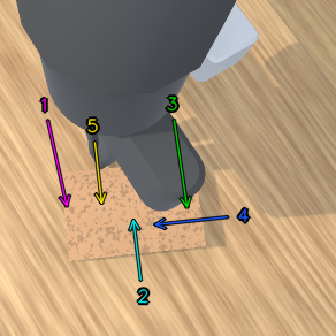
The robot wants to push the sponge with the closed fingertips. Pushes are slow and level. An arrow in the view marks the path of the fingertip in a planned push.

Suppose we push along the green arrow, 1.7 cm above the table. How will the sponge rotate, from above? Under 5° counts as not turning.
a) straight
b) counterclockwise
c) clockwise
c
